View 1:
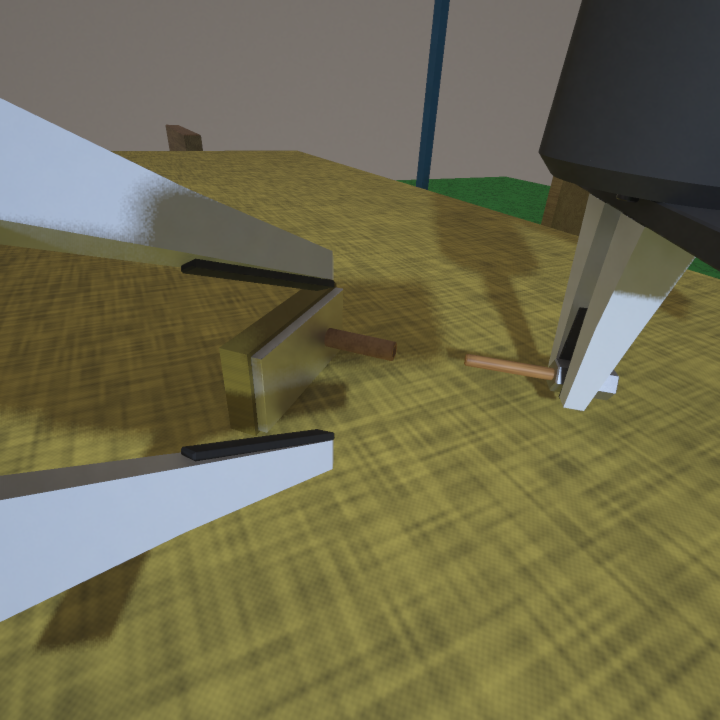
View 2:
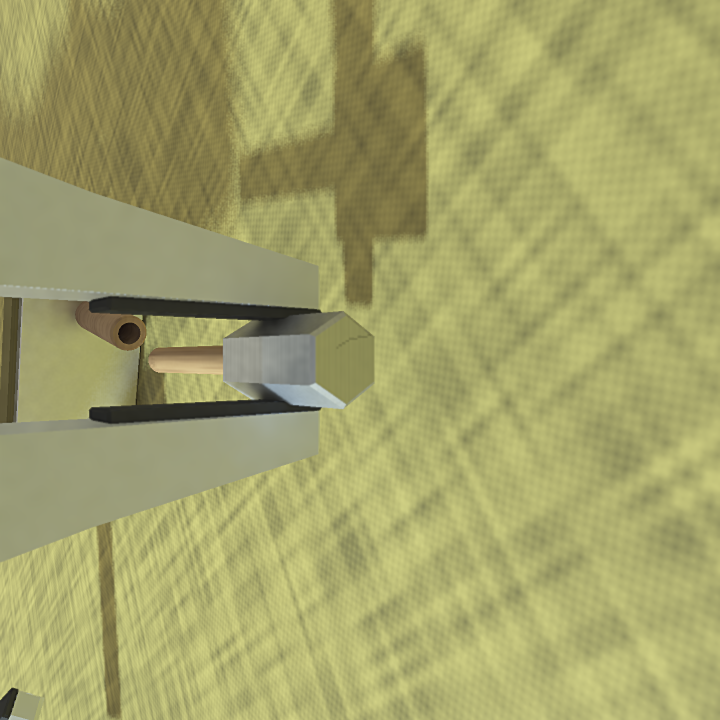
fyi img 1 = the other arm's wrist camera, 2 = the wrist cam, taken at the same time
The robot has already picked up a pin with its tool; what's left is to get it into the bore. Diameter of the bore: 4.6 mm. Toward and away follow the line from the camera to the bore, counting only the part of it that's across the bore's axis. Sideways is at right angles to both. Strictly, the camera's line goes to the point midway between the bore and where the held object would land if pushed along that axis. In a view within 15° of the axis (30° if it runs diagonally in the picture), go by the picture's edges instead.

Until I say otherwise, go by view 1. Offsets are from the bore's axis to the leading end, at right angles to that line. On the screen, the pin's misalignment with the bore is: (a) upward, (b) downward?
(a) upward
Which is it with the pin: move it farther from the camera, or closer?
Move it farther from the camera, 2 mm.
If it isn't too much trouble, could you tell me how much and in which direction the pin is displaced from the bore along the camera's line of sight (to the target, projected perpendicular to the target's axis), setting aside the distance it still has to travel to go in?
2 mm toward the camera
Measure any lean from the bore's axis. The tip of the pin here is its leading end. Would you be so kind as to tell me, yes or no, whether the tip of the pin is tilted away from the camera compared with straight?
No
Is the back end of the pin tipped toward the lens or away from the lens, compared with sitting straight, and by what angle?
Away from the lens, 11°
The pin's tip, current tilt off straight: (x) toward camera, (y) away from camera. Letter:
x
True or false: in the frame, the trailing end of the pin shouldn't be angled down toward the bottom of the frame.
False
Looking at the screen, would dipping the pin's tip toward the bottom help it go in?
No
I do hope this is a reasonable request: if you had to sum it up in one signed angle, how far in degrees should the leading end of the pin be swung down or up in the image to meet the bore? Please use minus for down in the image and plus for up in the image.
+3°
